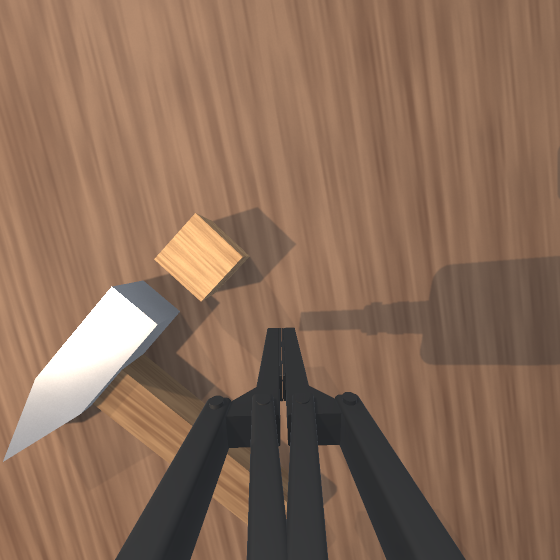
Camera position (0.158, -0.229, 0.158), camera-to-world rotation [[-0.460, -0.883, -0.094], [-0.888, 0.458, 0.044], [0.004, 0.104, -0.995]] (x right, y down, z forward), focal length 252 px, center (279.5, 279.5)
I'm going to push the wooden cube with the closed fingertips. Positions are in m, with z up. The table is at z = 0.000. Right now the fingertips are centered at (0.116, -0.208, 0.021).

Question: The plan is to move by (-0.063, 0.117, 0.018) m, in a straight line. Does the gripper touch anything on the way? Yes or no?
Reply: No

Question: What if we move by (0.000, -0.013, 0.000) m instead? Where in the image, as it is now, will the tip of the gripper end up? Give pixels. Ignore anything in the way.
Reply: (302, 327)

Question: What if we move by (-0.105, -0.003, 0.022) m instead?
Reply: (379, 524)

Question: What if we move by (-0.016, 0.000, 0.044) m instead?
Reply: (301, 411)

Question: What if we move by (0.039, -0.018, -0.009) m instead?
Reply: (277, 260)

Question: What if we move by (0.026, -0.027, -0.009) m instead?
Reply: (301, 272)
